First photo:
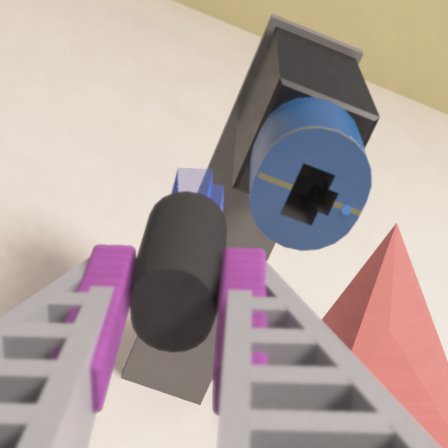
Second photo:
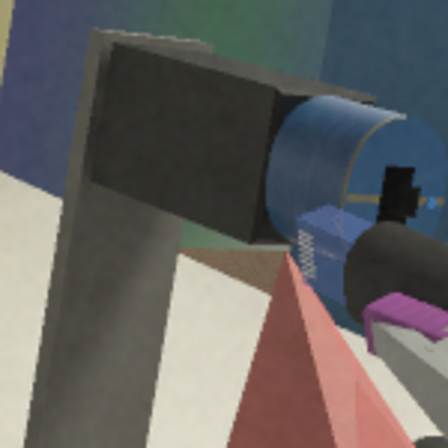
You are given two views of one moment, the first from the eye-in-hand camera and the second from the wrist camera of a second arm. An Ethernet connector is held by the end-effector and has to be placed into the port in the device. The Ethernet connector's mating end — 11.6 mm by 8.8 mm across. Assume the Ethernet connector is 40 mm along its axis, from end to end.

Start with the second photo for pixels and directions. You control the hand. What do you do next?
Tilt the Ethernet connector's rear end 3 degrees up in the image, pivoting on its tip. Twist it 21 degrees clockwise, as seen from its rear end. Shift the Ethernet connector 10.8 mm up in the image and 19.5 mm farther from the camera. Then guide it straight in.
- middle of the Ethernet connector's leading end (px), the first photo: (195, 194)
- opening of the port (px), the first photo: (307, 194)
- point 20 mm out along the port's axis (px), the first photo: (313, 238)
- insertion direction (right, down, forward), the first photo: [0.01, -0.36, 0.93]
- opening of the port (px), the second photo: (394, 201)
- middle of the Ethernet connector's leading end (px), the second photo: (314, 243)
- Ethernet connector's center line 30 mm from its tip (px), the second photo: (445, 304)
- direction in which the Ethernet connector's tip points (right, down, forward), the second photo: [-0.61, -0.21, 0.77]
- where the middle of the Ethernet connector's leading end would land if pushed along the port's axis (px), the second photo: (292, 235)
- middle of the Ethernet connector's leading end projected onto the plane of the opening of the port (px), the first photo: (197, 183)
